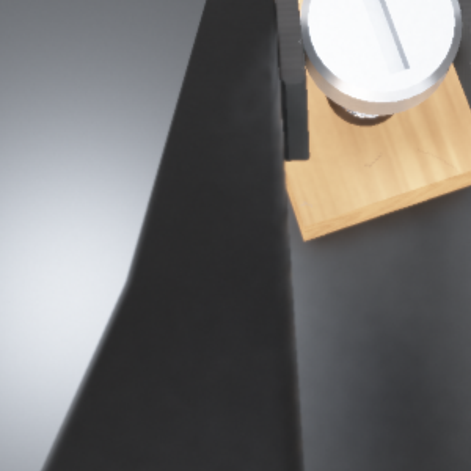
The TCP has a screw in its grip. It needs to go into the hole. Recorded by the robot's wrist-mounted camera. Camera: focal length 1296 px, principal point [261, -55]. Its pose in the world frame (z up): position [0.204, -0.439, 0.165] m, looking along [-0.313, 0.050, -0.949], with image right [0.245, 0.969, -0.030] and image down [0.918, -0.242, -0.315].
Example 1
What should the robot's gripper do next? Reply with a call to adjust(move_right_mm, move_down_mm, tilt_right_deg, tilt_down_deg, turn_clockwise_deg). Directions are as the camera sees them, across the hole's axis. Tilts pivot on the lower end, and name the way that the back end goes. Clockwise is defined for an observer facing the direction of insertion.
adjust(-0.1, -0.4, 0, 0, 0)
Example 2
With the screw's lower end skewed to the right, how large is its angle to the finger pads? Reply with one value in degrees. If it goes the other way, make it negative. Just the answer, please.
1
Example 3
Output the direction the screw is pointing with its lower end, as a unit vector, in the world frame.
[0.00, 0.00, -1.00]
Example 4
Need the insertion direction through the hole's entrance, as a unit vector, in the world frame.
[0.00, 0.00, -1.00]
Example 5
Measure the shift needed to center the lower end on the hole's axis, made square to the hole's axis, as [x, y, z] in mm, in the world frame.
[-0.4, 0.0, 0.0]
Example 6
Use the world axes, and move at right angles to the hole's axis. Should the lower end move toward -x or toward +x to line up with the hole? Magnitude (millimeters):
0 mm
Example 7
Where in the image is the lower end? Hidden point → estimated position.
[367, 84]
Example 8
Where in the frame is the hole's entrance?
[364, 86]
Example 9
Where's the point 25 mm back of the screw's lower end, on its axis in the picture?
[379, 29]
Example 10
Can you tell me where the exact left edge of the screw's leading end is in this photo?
[333, 84]
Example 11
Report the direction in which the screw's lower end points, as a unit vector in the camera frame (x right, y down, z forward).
[0.03, 0.31, 0.95]
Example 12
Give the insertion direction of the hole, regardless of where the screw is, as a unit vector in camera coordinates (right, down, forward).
[0.03, 0.32, 0.95]
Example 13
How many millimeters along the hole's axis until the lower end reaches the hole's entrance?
Unclear when looking along the axis: roughly 0 to 16 mm. A look from the side would settle it.
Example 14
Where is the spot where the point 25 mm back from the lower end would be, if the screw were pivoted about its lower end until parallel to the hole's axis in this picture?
[379, 29]
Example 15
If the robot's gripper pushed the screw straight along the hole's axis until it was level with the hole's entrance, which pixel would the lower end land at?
[365, 90]
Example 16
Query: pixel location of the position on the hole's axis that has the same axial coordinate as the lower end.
[365, 81]
